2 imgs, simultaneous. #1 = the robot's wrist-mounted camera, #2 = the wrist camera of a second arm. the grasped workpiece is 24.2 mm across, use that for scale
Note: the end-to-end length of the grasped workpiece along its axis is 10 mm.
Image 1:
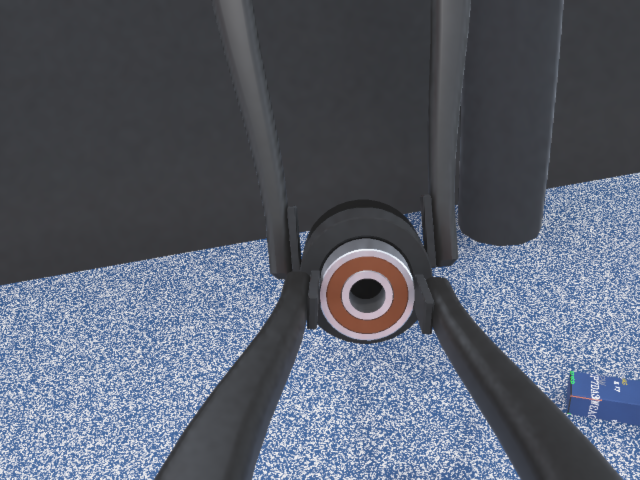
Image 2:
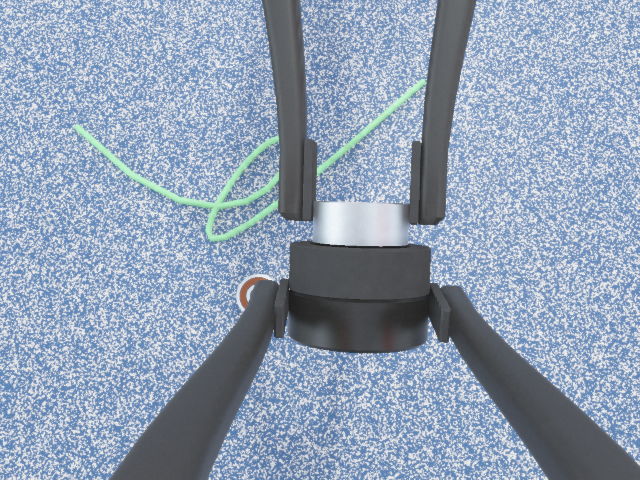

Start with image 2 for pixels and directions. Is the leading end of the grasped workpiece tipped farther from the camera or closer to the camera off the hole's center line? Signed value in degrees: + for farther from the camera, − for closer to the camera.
0

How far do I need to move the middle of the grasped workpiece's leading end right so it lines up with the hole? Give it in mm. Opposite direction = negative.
0.0
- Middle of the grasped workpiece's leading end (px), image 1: (365, 282)
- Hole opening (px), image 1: (365, 282)
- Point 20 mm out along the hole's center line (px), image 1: (368, 308)
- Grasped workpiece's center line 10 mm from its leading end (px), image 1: (367, 295)
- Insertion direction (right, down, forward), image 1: [0.03, -0.25, 0.97]
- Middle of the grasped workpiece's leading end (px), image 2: (360, 242)
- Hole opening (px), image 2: (360, 244)
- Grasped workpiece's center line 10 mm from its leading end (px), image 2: (361, 203)
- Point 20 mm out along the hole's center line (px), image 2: (362, 165)
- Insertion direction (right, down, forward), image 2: [-0.03, 1.00, 0.06]
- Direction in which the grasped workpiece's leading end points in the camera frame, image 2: [-0.03, 1.00, 0.06]
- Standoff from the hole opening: 0.5 mm
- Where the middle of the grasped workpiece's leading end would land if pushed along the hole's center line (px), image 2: (360, 244)
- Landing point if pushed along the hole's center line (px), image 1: (365, 282)
